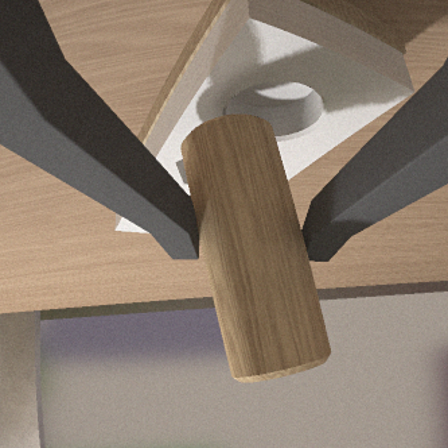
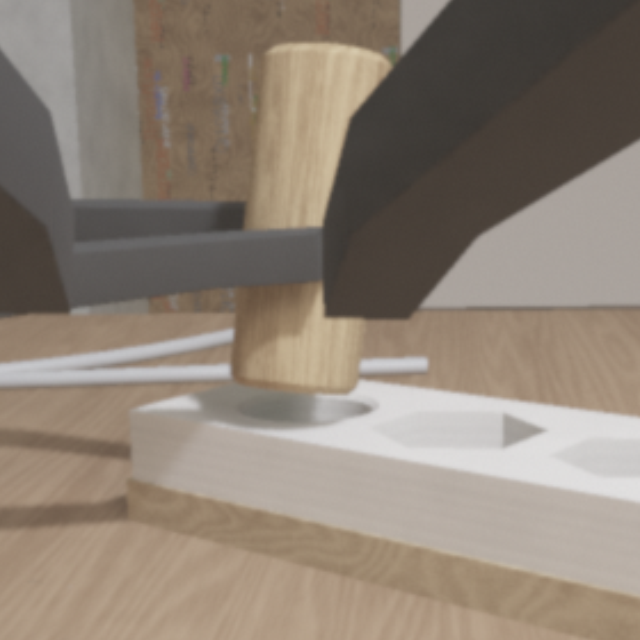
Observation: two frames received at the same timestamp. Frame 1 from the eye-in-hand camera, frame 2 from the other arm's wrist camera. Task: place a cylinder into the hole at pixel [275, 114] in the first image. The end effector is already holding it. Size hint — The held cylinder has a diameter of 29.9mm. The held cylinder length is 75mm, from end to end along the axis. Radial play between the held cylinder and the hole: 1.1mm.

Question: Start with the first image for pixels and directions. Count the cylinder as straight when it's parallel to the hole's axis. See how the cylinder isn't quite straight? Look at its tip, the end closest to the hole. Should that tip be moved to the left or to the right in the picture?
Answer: Right

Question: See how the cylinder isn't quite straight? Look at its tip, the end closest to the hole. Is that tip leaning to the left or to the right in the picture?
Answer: Left

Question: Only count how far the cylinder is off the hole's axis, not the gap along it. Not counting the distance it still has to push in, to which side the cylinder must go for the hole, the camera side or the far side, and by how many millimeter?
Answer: To the far side, 1.2 mm.

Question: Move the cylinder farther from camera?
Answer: Yes

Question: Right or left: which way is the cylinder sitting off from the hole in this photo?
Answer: left

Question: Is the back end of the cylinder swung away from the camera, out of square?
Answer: Yes

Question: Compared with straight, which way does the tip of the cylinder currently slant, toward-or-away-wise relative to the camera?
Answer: Toward the camera
